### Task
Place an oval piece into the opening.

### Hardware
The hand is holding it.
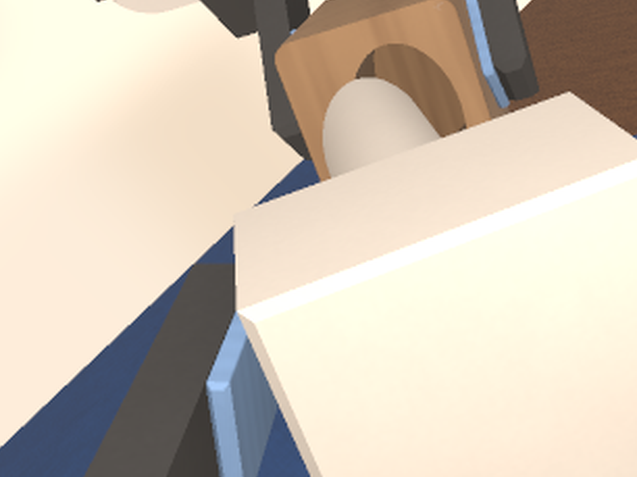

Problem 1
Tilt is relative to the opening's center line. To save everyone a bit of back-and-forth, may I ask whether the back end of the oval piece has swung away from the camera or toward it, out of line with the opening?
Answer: Toward
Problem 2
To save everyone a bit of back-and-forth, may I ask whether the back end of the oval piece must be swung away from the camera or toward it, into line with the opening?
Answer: Away
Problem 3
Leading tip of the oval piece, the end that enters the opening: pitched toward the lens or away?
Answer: Away
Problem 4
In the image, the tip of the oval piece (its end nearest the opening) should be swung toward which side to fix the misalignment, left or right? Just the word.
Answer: right
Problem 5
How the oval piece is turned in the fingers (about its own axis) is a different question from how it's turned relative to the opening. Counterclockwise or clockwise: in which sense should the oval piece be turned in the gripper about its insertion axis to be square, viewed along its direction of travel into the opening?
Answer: Clockwise
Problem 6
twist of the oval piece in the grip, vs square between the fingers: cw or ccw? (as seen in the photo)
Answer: ccw
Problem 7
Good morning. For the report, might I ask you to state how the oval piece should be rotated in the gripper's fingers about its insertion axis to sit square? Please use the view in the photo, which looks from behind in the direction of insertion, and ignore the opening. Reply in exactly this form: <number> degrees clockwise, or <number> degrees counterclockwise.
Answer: 17 degrees clockwise
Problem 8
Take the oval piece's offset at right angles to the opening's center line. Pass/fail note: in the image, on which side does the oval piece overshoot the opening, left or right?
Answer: Left
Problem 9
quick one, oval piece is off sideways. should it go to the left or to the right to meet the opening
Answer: to the right
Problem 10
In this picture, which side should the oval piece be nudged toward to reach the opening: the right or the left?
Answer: It should be nudged toward the right.
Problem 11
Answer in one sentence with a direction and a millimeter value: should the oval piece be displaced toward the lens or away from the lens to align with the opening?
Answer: It should be displaced 5 mm toward the lens.
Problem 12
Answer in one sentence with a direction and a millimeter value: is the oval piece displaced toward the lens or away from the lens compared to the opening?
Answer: It is displaced 5 mm away from the lens.
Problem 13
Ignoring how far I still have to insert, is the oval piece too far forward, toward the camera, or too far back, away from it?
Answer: It's too far back.
